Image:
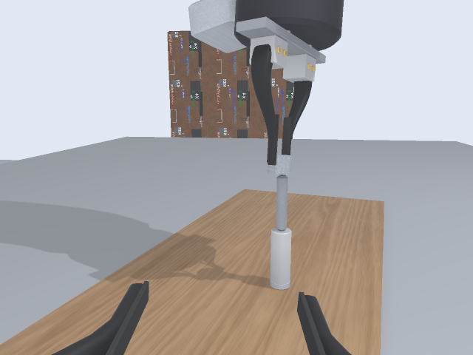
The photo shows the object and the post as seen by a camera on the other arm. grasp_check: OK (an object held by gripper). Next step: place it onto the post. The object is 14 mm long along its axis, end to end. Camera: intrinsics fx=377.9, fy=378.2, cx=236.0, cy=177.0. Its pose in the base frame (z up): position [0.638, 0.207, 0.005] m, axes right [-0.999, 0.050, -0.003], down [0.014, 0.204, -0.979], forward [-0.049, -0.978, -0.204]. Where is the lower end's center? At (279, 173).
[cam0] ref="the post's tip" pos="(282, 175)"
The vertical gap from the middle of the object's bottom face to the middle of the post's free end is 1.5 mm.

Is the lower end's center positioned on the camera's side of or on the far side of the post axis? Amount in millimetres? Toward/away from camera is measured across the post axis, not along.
Unclear from this view: somewhere between 11.0 mm to the camera's side and 4.0 mm to the far side. I'd look again from closer, or from another side.
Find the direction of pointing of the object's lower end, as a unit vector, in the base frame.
[0.07, 0.14, -0.99]
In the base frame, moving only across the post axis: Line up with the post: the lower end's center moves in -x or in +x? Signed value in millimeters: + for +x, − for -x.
-2.9
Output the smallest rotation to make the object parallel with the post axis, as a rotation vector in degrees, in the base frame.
[-8, 4, 0]
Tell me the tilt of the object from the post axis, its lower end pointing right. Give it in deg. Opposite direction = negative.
-2
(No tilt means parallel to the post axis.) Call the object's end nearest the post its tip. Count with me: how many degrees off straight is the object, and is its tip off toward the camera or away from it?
9 degrees, toward the camera.
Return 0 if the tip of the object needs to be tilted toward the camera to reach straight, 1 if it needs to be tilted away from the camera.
1
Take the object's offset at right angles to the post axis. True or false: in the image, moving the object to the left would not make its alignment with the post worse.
False
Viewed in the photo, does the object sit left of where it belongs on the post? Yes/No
Yes
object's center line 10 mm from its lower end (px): (279, 160)
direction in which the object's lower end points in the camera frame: [-0.06, 1.00, 0.06]
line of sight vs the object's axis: 88°
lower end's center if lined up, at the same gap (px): (282, 173)
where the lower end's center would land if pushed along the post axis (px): (279, 175)
